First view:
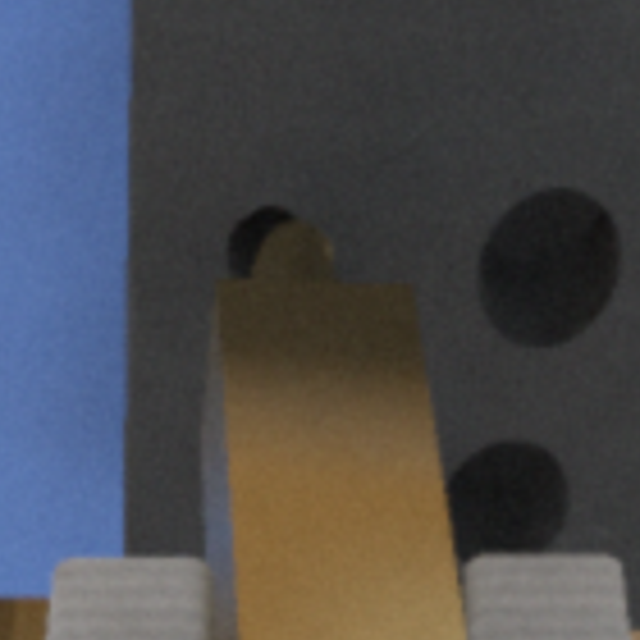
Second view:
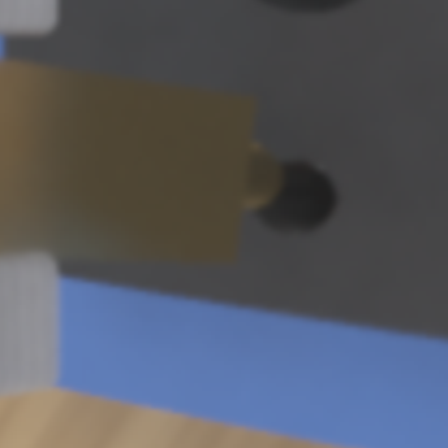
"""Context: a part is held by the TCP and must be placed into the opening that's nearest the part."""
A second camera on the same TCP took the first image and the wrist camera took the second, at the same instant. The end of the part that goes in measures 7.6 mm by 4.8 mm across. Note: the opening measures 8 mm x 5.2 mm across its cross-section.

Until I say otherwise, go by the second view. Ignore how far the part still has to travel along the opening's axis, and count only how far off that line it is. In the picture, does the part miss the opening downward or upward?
It misses upward in the picture.

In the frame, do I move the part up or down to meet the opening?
down

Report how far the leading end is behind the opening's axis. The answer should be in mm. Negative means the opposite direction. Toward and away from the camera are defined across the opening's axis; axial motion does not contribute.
2.0

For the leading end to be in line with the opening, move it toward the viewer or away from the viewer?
toward

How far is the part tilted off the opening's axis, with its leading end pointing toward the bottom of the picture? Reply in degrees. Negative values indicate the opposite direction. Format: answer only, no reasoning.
4.3

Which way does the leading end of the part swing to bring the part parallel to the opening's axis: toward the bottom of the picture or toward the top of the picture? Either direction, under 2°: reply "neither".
up
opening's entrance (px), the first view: (268, 256)
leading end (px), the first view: (293, 264)
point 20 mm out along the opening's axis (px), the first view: (262, 497)
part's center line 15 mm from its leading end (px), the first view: (311, 447)
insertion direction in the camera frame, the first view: [0.00, -0.69, 0.72]
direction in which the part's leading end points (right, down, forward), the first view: [-0.08, -0.69, 0.72]
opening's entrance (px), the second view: (290, 195)
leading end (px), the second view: (242, 173)
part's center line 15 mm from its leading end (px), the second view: (109, 161)
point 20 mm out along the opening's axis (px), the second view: (112, 206)
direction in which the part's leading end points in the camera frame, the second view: [0.42, 0.10, 0.90]
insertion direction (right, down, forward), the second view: [0.43, 0.02, 0.90]
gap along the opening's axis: 3.1 mm
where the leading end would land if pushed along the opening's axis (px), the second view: (267, 172)
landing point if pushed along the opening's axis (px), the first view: (294, 231)

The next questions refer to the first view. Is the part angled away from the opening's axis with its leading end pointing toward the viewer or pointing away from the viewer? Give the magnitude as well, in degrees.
0.4° toward

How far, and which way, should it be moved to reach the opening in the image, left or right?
1.5 mm left
